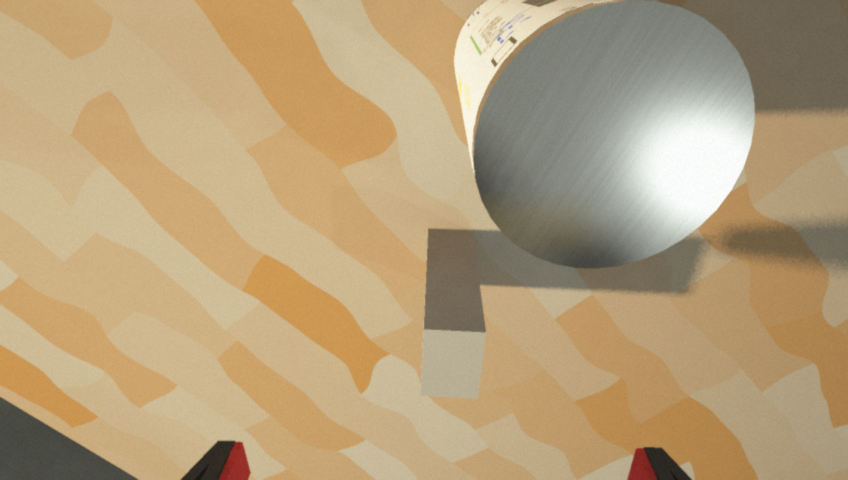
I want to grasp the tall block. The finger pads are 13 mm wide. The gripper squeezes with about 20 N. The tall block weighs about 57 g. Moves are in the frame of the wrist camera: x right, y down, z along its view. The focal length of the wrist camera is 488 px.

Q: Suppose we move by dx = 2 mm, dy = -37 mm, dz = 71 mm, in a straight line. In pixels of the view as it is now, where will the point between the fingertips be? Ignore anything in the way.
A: [437, 292]

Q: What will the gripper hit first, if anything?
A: Nothing

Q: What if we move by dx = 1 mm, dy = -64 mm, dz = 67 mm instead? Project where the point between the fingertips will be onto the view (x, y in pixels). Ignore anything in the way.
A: [434, 227]

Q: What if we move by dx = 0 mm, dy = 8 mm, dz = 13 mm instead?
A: [435, 467]

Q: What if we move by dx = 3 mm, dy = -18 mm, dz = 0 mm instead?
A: [448, 392]

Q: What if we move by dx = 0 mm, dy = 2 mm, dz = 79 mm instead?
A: [432, 382]

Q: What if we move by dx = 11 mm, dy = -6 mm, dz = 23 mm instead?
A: [469, 409]

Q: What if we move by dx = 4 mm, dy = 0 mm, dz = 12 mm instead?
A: [449, 440]

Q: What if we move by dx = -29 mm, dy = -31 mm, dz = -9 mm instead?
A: [323, 353]
